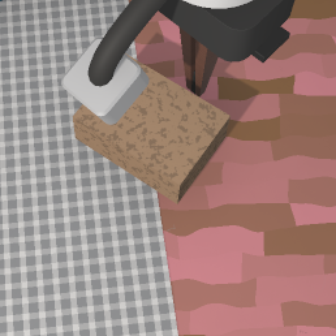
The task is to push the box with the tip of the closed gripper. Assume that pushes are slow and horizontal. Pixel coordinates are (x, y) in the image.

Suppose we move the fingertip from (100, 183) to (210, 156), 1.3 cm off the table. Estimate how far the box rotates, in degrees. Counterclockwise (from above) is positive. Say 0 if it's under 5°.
37
